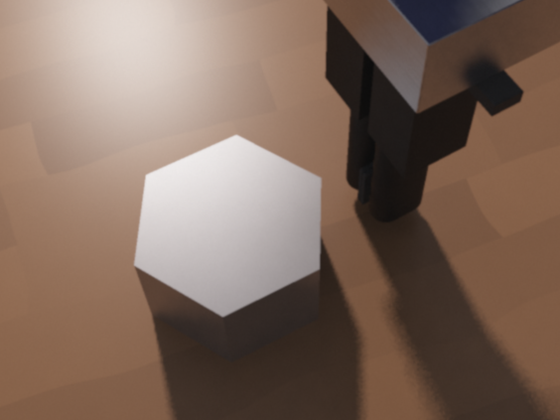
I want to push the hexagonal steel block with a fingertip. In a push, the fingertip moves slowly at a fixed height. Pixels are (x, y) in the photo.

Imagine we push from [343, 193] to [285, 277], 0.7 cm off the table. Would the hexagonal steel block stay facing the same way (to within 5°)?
No
